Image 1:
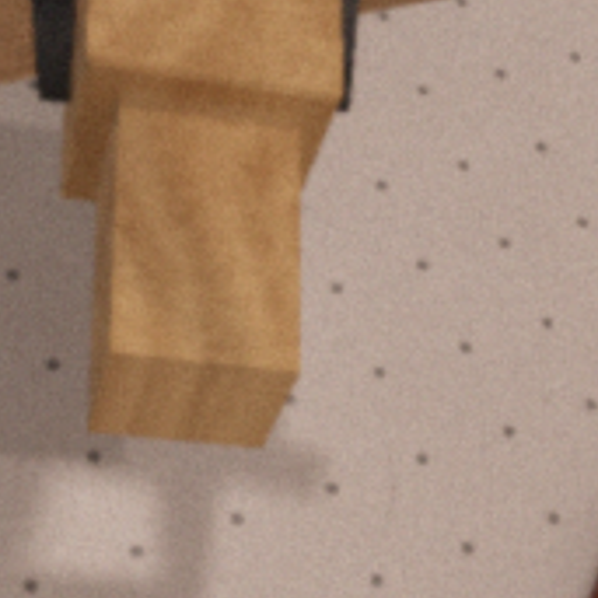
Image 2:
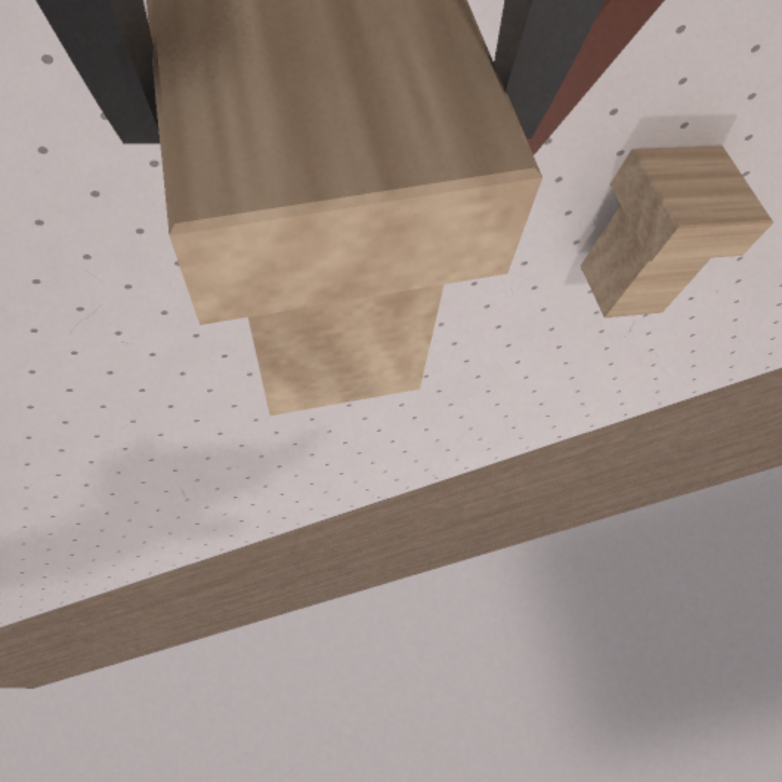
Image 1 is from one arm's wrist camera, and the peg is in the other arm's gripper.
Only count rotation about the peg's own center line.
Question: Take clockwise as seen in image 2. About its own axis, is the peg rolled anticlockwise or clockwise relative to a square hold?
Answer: Anticlockwise
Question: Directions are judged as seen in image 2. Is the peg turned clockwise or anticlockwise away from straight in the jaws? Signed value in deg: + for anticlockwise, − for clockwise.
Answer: 11
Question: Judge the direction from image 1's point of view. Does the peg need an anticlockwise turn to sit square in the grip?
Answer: Yes
